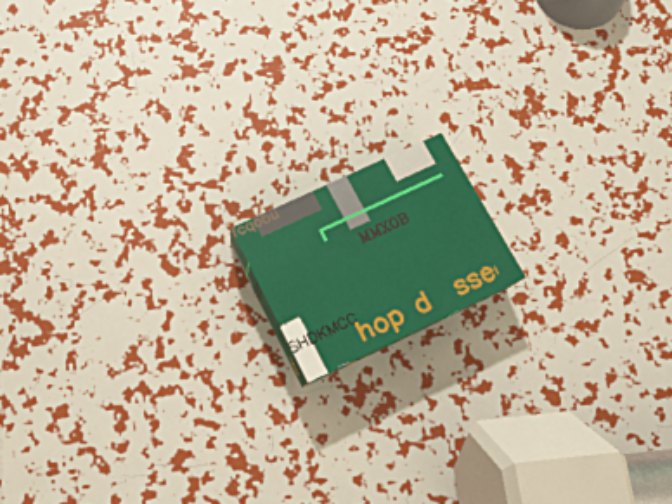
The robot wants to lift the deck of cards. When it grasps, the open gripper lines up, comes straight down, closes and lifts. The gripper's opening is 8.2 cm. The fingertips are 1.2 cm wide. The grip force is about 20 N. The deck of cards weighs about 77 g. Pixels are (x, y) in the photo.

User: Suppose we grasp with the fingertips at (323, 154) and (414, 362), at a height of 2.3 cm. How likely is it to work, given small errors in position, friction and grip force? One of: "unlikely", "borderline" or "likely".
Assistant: unlikely
